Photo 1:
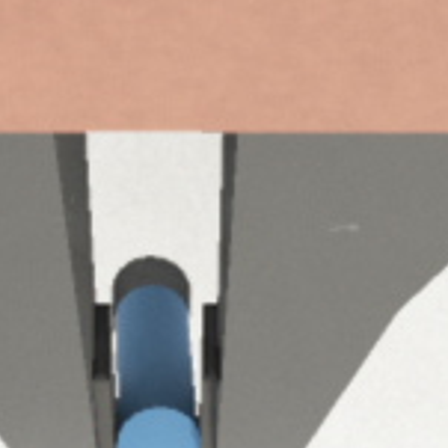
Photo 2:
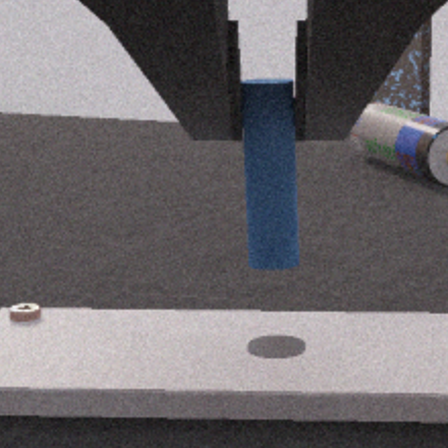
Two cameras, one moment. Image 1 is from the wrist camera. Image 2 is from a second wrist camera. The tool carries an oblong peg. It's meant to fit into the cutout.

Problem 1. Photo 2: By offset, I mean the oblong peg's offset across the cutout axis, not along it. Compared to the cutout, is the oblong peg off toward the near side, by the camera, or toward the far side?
Toward the near side, 3.2 mm.

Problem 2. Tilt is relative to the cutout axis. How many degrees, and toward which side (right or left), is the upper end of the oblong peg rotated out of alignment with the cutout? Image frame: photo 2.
2° to the left

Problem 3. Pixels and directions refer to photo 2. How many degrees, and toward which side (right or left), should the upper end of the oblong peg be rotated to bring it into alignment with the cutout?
2° to the right

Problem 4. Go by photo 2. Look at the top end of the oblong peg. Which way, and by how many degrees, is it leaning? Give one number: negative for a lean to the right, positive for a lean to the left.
+2°
